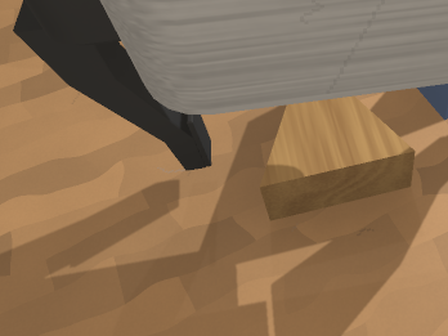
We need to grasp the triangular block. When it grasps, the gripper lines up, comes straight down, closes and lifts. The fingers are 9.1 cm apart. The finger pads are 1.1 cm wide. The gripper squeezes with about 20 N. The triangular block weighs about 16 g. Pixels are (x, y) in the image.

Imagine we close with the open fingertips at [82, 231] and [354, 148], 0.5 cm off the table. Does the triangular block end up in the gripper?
No
